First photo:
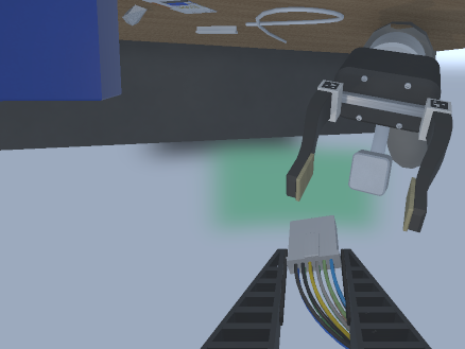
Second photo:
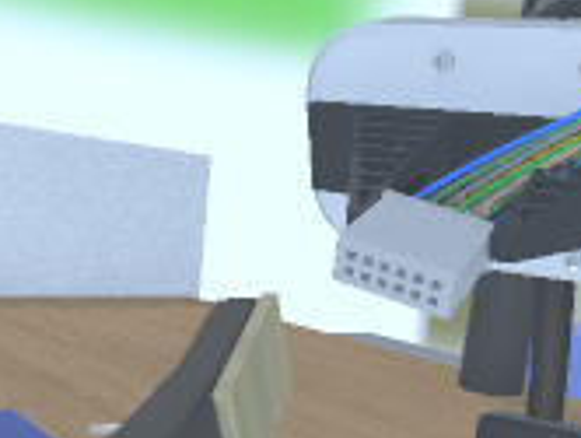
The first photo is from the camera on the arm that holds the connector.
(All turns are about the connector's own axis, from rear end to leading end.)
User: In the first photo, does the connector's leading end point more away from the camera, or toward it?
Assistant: away
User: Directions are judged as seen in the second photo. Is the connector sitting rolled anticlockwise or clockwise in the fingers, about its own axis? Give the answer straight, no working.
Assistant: clockwise
